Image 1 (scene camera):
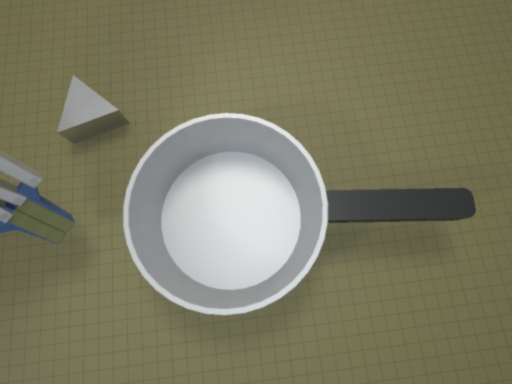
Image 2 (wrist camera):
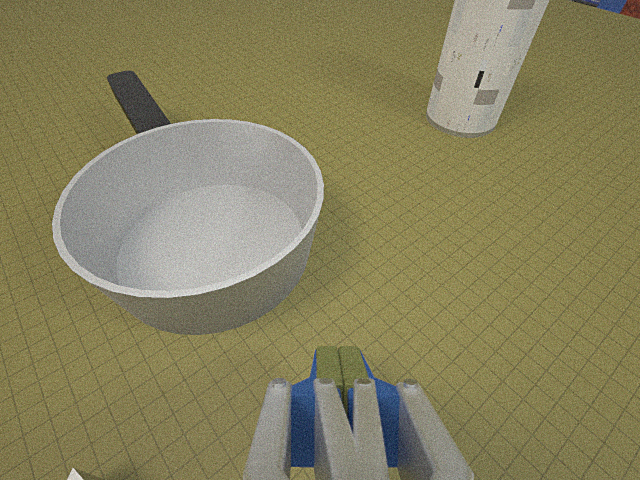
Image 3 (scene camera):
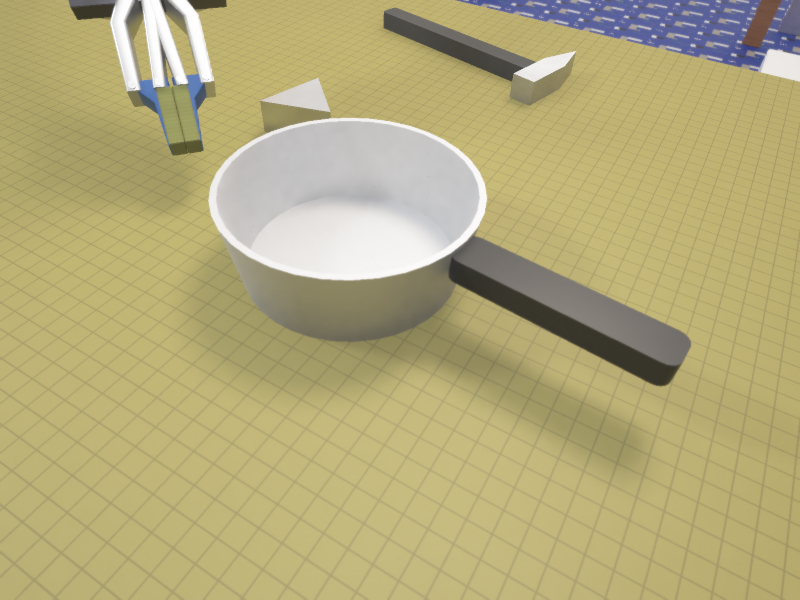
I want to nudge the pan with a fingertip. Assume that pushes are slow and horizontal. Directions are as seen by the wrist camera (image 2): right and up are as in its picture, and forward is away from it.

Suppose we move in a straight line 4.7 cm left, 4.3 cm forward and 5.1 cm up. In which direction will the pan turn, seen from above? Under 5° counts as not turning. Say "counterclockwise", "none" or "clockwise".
none

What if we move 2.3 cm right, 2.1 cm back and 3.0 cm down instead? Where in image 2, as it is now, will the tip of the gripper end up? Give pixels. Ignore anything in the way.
(401, 478)

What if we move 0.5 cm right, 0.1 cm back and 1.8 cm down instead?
(348, 420)
